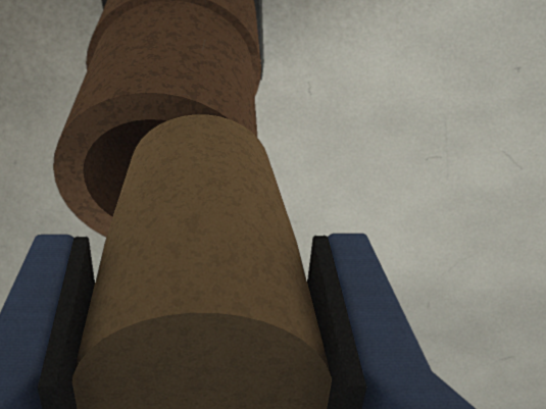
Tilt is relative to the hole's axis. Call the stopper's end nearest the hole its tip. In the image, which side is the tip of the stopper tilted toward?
Left

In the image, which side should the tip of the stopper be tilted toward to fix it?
Right

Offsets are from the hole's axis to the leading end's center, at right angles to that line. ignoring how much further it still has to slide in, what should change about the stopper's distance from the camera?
make it farther

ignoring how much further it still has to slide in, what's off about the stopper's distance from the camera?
it's too close

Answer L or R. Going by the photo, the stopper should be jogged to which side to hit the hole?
L

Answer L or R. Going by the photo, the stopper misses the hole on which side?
R
